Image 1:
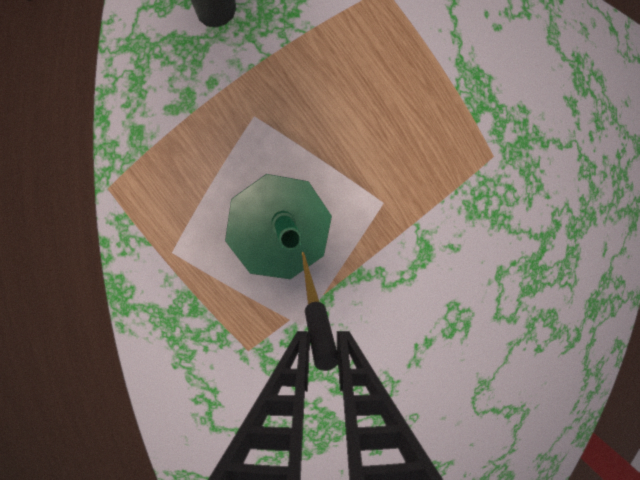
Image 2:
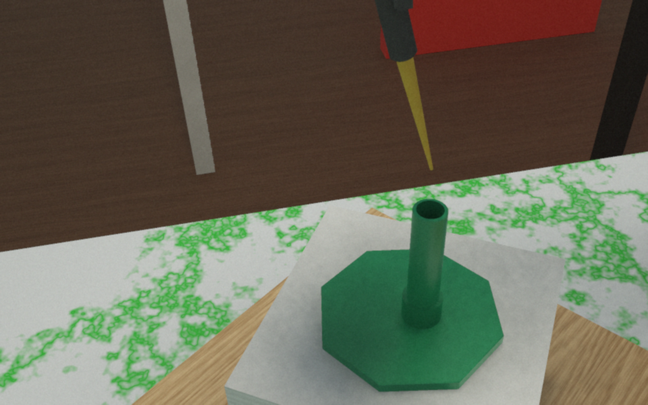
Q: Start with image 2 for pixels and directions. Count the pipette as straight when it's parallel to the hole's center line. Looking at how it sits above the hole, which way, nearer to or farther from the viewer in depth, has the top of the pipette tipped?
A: Toward the viewer
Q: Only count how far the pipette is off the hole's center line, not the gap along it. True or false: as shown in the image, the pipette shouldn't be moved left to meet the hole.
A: True
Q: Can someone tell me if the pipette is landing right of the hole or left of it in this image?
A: It's landing left of it.
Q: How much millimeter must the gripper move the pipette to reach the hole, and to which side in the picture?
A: 0.9 mm to the right
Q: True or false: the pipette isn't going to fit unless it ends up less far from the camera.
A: False
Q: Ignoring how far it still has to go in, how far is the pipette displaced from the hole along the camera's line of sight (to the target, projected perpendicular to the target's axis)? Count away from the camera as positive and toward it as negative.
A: -5.7 mm
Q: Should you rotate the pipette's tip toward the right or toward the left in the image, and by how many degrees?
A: Toward the left, 14.0°
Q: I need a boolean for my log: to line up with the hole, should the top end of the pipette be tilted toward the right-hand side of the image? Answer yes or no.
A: yes
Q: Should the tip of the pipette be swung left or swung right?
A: It should be swung left.
